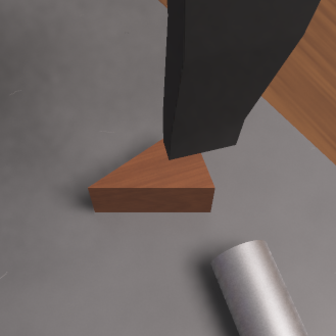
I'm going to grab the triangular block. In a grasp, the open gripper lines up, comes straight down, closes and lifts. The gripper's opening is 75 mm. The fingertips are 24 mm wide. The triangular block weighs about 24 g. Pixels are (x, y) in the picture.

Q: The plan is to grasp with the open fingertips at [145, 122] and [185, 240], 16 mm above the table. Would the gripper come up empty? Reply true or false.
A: false
